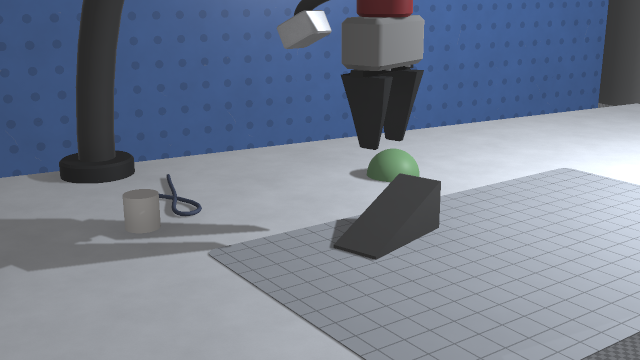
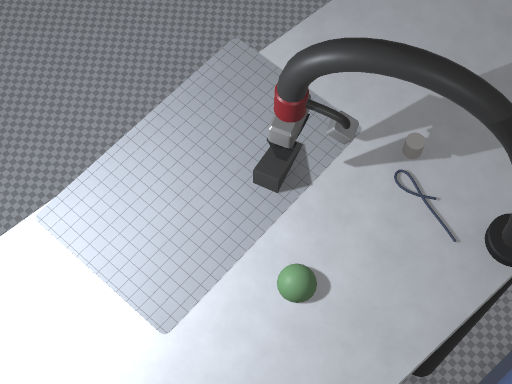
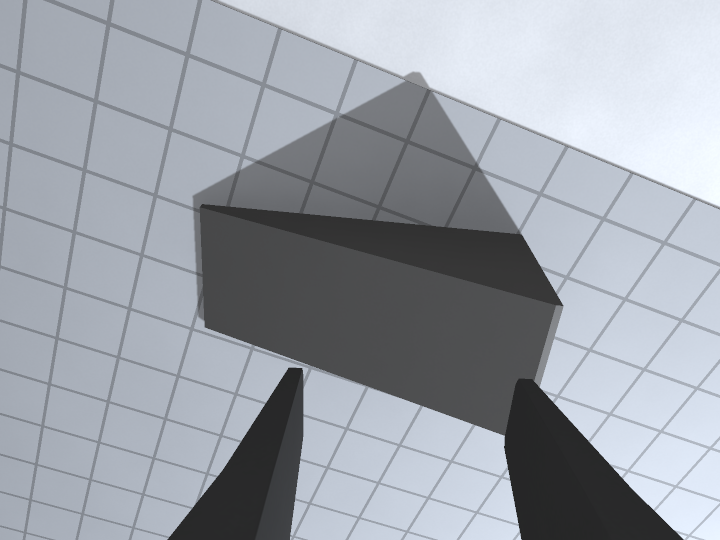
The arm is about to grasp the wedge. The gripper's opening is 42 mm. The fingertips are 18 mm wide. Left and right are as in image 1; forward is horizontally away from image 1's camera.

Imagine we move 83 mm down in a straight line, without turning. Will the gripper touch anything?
Yes.
